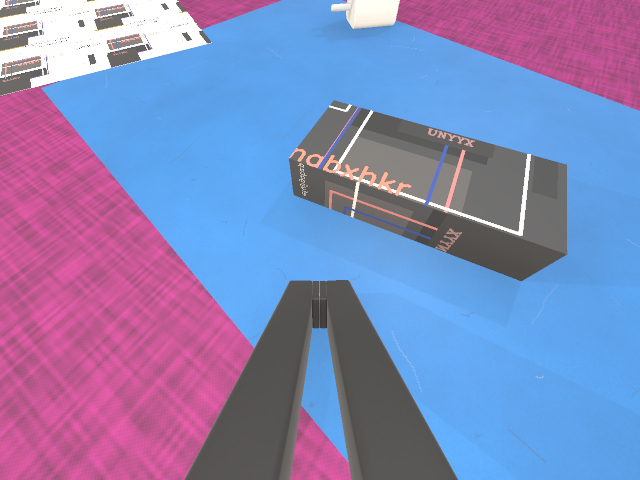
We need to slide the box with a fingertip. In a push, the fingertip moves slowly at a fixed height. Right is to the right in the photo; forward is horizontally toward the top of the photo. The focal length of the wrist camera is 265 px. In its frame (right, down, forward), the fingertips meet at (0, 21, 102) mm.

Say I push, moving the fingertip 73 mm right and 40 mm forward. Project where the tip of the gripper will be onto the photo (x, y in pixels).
(476, 211)

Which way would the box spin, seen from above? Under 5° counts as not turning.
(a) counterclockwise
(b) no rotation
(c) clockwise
a

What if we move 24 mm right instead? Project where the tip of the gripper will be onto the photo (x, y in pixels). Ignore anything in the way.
(382, 294)

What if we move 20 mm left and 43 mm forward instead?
(275, 206)

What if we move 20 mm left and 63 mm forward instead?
(281, 174)
